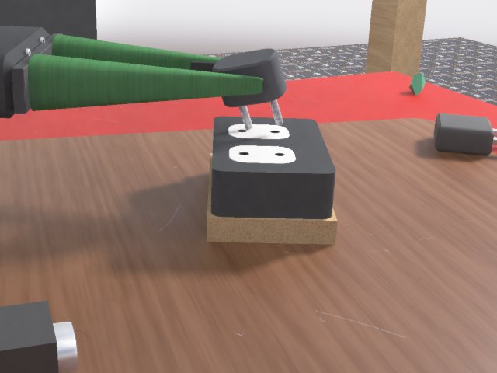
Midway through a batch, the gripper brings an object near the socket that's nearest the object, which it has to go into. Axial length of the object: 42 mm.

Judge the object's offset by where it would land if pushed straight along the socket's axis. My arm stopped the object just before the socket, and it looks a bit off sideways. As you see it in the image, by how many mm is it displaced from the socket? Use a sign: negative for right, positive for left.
-3.4 mm
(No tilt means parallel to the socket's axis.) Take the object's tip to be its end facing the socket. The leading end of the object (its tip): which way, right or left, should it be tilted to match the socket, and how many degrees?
Left, 18°
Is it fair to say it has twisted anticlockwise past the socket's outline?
No
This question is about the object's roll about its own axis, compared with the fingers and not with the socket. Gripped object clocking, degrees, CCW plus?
-21°
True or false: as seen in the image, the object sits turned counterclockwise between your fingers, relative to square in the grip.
False
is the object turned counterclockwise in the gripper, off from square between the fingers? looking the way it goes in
no
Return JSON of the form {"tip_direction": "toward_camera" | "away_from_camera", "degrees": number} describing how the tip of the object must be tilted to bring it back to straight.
{"tip_direction": "toward_camera", "degrees": 8}
